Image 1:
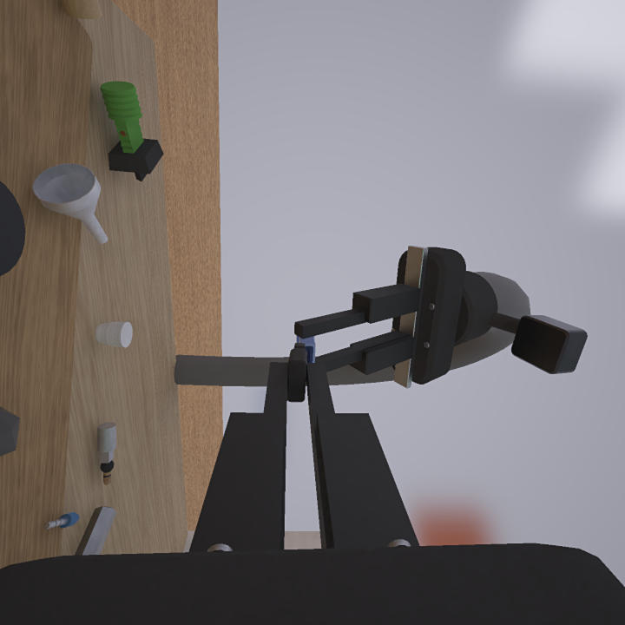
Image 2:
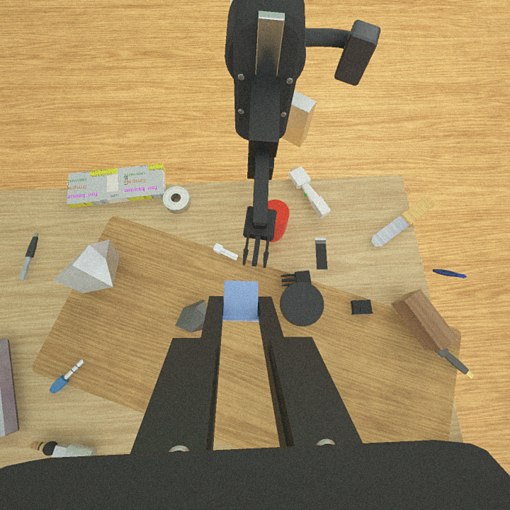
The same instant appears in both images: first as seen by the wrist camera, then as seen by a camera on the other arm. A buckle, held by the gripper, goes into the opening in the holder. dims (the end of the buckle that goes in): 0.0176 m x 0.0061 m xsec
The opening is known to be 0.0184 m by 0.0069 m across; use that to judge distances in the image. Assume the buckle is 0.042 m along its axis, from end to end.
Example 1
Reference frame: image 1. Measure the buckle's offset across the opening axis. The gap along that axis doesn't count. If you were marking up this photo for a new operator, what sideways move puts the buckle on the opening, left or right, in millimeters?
Right, 5 mm
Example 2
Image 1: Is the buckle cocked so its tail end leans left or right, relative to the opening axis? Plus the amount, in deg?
3.8 degrees left
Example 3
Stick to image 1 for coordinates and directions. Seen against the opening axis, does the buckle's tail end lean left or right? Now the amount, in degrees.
3.8 degrees left
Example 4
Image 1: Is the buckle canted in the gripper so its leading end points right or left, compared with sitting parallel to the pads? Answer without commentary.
Right
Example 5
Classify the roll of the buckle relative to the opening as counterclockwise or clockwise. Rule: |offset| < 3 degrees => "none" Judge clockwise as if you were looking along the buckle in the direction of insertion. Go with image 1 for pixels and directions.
none
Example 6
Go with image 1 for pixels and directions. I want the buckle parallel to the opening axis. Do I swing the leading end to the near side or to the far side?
Near side
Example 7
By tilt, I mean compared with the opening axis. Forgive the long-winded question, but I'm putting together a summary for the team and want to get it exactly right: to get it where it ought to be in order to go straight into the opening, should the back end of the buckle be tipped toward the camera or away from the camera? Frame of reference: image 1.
Away
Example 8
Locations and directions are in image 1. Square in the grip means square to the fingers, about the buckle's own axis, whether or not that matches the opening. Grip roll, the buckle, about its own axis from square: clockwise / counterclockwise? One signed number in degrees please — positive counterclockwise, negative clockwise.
-0.1
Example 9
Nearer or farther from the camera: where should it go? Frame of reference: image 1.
farther
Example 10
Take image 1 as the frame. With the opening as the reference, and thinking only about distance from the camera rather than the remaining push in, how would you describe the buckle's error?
Closer to the camera than the target
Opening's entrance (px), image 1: [307, 359]
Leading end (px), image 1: [299, 355]
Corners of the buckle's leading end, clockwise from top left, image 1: [294, 342], [305, 343], [304, 368], [293, 368]
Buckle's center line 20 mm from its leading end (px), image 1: [298, 366]
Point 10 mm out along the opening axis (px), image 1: [308, 366]
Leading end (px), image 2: [254, 265]
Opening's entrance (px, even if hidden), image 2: [241, 282]
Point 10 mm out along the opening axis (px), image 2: [241, 267]
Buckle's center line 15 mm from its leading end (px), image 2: [257, 244]
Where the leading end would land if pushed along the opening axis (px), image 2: [253, 284]
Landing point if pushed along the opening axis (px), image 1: [298, 347]
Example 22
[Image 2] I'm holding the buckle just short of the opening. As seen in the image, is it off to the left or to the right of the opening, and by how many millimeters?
To the right, 8 mm
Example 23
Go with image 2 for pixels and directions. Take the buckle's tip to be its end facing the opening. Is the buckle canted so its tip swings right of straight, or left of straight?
Left
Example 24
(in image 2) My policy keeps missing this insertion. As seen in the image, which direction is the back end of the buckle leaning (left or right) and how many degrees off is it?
Right, 6.7 degrees
